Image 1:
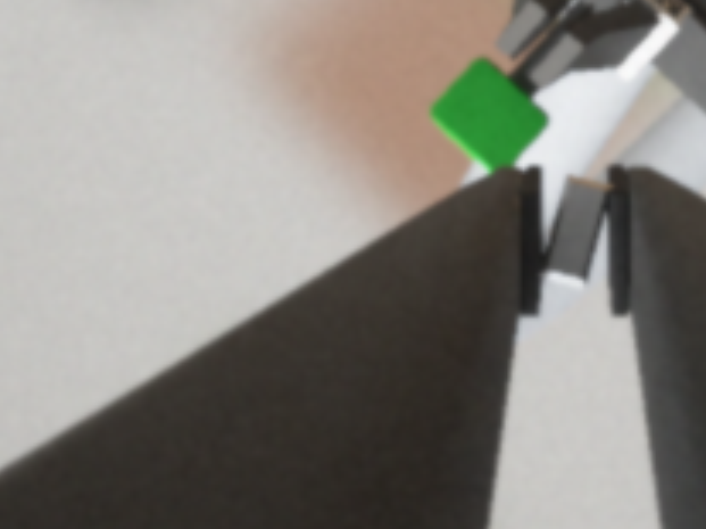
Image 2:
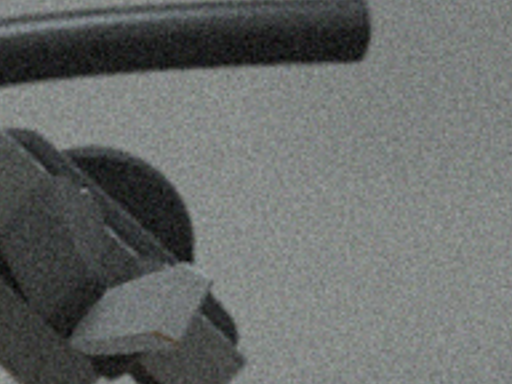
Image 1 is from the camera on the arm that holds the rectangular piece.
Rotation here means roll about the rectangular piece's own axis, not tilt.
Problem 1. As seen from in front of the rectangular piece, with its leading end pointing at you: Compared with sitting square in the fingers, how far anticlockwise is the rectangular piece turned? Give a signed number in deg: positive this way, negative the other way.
15
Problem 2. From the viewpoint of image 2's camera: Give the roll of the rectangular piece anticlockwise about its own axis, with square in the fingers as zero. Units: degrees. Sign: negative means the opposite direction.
15
